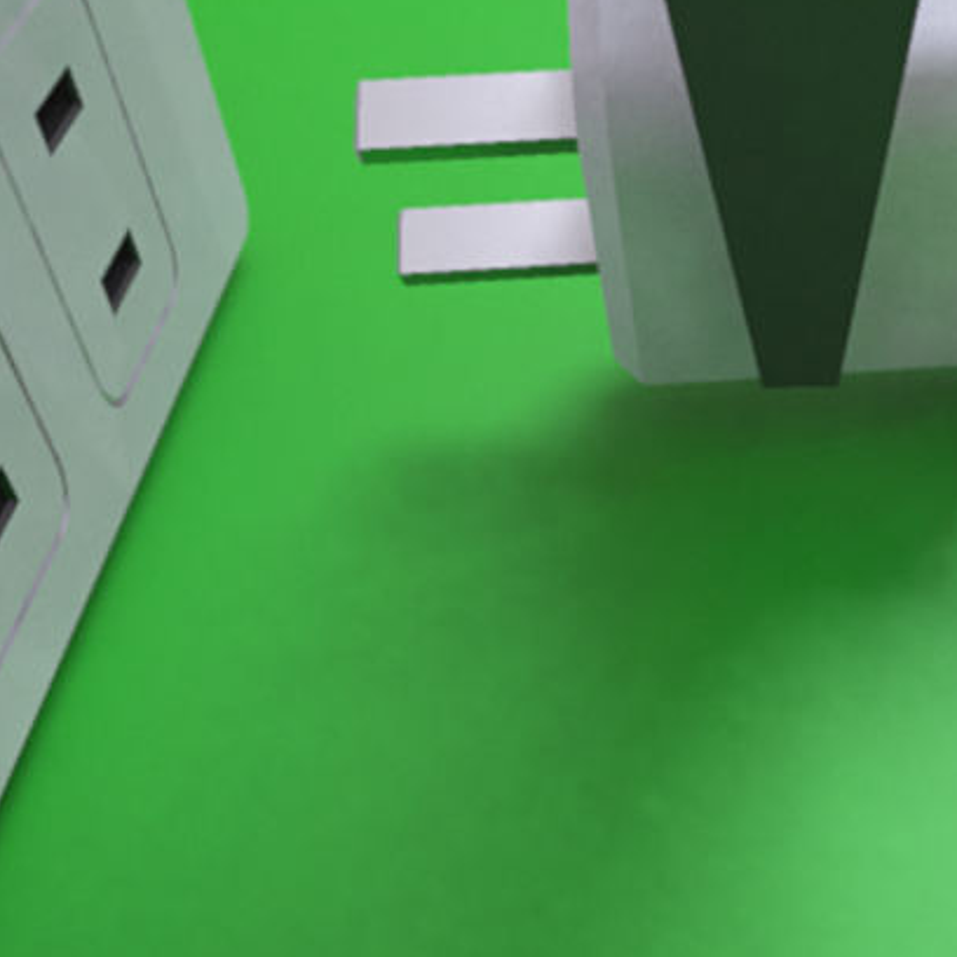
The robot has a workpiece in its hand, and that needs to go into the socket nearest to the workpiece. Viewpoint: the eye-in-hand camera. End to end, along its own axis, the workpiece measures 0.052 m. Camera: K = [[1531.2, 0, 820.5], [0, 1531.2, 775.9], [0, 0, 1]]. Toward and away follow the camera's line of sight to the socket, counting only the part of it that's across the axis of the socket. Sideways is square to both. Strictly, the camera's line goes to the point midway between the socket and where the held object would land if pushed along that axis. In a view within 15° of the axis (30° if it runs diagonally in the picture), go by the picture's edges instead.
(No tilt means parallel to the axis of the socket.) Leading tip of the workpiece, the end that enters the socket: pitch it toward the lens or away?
Away
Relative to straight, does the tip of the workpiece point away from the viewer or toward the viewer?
toward
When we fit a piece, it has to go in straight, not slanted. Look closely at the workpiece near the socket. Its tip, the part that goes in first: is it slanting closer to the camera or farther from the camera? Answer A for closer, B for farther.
A
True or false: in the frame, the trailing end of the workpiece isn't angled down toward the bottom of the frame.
True
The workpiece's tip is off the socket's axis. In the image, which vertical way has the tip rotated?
Down
